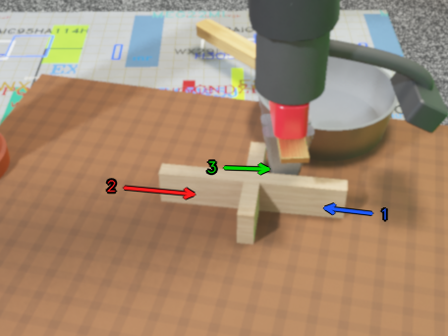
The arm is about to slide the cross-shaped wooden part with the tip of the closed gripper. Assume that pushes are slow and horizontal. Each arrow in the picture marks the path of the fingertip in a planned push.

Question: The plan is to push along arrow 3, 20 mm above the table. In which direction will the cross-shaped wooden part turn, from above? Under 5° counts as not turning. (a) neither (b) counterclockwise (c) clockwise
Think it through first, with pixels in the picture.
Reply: The push goes from [225, 167] to [267, 169].
In the picture, it goes mostly right.
The center of mass is at [252, 190].
The push's line passes above the center of mass.
Pushing right, above the center of mass, turns it clockwise.
Answer: c
